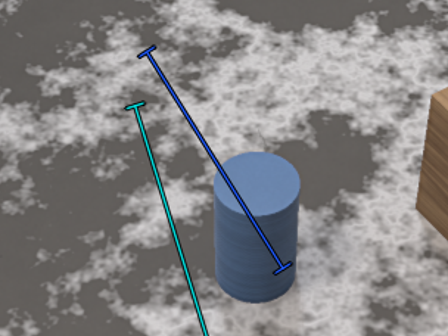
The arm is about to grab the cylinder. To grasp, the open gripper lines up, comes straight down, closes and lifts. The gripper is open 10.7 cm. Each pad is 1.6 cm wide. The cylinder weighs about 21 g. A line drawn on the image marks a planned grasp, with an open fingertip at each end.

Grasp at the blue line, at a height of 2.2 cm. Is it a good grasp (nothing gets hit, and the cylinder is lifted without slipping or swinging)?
Yes
